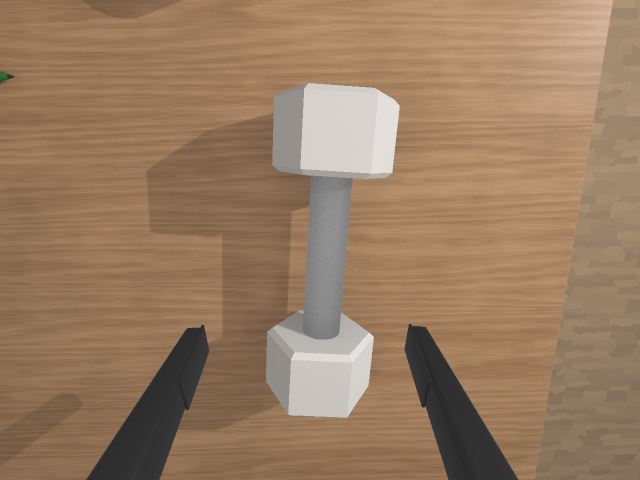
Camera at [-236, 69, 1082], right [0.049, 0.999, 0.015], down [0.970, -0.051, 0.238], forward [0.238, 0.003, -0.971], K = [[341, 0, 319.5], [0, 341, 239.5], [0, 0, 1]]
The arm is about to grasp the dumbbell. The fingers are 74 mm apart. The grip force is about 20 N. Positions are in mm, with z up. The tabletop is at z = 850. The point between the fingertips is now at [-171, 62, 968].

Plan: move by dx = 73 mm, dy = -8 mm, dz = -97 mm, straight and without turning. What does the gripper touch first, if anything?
The dumbbell
